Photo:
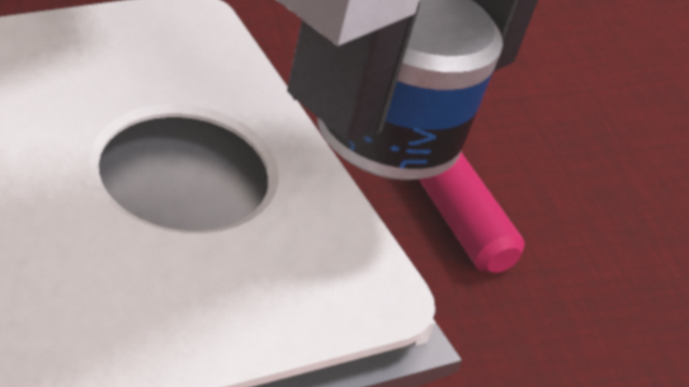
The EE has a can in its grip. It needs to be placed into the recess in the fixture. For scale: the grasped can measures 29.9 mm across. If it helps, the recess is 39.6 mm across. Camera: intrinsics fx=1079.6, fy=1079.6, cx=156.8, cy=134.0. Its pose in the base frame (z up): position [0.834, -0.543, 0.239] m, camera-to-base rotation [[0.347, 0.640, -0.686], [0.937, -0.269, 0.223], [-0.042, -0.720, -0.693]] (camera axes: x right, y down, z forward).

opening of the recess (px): (184, 164)
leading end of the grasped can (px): (386, 137)
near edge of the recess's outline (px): (165, 223)
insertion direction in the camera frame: [-0.09, 0.75, 0.65]
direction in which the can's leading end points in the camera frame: [-0.12, 0.76, 0.63]
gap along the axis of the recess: 0.025 m
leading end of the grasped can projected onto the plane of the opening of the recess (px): (360, 220)
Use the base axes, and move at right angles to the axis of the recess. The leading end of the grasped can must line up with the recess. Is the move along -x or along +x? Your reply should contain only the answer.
-x
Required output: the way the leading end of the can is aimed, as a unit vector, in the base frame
[0.01, -0.18, -0.98]
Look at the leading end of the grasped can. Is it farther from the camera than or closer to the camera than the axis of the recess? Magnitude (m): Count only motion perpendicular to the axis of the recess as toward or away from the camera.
closer, 0.005 m
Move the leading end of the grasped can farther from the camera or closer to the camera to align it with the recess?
farther
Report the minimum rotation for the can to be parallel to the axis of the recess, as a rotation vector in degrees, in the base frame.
[2, 1, 0]
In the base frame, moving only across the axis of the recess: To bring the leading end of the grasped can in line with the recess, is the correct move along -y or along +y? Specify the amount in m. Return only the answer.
-y, 0.031 m
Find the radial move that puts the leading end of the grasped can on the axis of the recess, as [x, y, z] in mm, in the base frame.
[-27.1, -31.2, 4.5]
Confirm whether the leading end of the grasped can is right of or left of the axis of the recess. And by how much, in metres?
right, 0.041 m
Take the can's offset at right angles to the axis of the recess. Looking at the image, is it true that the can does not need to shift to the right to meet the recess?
Yes
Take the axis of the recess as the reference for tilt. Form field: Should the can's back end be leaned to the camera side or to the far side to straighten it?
The back end should be leaned 2° to the camera side.
